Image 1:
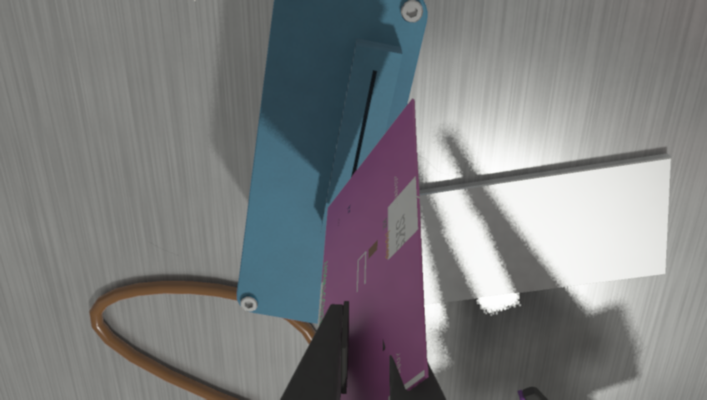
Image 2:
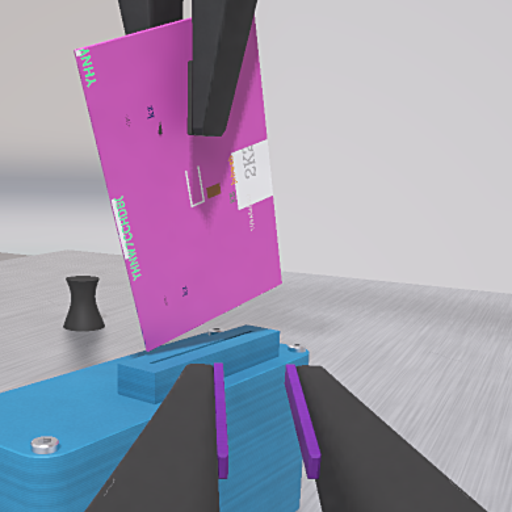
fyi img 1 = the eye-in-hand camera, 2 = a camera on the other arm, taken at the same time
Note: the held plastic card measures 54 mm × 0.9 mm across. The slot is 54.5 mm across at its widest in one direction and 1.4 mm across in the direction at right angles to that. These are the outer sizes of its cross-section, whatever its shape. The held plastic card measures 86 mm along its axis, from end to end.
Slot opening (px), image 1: (358, 150)
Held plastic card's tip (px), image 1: (367, 158)
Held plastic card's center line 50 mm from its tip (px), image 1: (363, 290)
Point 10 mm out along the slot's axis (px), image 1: (357, 162)
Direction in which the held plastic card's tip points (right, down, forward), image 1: [0.04, -0.73, 0.68]
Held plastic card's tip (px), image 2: (217, 316)
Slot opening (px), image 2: (206, 345)
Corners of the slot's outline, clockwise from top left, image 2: (150, 362), (250, 330), (253, 331), (154, 363)
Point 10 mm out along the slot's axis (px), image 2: (207, 315)
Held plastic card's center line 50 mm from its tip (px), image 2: (192, 163)
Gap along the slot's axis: 9.8 mm
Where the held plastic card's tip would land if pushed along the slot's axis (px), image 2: (216, 345)
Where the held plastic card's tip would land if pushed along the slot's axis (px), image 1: (367, 146)
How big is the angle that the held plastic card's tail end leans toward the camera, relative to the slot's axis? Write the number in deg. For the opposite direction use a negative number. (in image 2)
18
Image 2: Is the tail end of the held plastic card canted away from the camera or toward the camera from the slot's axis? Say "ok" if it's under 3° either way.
Toward
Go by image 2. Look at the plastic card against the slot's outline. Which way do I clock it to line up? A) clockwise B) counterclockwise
B
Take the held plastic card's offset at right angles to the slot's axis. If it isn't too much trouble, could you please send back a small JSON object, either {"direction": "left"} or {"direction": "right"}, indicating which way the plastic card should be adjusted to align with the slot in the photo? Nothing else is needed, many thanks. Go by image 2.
{"direction": "left"}
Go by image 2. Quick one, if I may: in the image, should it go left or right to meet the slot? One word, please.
left
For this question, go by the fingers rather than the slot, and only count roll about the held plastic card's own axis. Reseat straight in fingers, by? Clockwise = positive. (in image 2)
-28°
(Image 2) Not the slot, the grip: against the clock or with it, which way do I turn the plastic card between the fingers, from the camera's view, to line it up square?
against
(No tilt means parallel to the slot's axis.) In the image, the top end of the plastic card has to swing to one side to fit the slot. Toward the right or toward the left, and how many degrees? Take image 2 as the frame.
Toward the right, 9°
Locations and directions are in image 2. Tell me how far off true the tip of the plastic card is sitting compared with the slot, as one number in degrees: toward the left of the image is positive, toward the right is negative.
-9°
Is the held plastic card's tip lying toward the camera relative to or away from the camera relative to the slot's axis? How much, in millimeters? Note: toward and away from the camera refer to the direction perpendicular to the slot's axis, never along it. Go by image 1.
Toward, 1.7 mm
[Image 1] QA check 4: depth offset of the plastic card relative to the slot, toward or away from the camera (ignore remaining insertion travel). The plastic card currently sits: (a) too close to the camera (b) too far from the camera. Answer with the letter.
a
